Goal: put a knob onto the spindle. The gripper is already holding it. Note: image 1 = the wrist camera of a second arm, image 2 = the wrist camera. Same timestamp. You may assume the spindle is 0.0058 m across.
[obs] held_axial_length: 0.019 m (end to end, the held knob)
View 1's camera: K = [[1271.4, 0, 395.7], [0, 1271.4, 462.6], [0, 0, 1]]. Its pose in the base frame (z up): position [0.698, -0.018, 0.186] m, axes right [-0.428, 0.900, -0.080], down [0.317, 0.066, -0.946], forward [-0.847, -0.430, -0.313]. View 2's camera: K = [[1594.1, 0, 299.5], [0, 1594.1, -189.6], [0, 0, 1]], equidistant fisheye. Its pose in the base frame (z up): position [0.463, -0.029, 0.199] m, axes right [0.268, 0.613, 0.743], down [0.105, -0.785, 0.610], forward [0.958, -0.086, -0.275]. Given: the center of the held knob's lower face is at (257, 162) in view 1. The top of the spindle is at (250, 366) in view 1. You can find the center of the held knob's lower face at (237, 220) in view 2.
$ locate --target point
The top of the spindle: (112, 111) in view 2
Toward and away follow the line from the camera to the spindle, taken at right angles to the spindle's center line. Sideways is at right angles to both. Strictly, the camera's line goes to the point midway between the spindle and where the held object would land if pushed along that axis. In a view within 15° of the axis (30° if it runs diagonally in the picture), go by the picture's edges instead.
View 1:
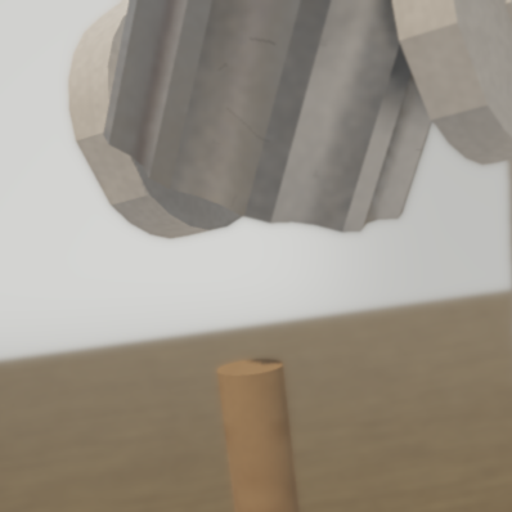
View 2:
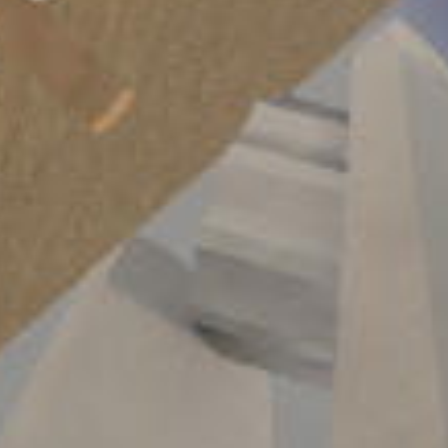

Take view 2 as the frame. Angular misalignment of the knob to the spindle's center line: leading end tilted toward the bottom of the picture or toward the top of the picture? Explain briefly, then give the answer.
Leading end at (237, 220)
10 mm back along its center line: (338, 249)
If it were straight, that would be at (316, 290)
The difference has a component of 44.6 px toward the top of the picture
At about 10.7 px/mm, that's 44.6 / 10.7 = 4.2 mm
Its tail end leans asin(4.2 / 10) = 25° that way, so its leading end points toward the bottom of the picture
Answer: Down
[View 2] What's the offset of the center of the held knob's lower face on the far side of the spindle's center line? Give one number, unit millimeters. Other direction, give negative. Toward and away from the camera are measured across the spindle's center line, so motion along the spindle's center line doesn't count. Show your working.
View 2: leading end at (237, 220), spindle at (112, 111)
View 1: leading end at (257, 162), spindle at (250, 366)
Let g be the gap along the axis, d the offset away from view 2's camera, and s the offset downward in view 2
s ≈ -0.3 mm
In view 2 it looks 15.6 mm out along the axis: 0.97 g + 0.24 d = 15.6
In view 1 it looks 2.6 mm across the axis (right is positive): -0.78 d - 0.62 s = 2.6
Solving: g = 16.8 mm, d = -3.1 mm
Answer: -3.1
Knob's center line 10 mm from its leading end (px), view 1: (288, 44)
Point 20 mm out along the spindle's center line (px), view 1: (221, 126)
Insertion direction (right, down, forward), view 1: [0.08, 0.95, 0.31]
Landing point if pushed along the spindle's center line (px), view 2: (109, 103)
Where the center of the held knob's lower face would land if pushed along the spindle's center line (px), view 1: (279, 358)
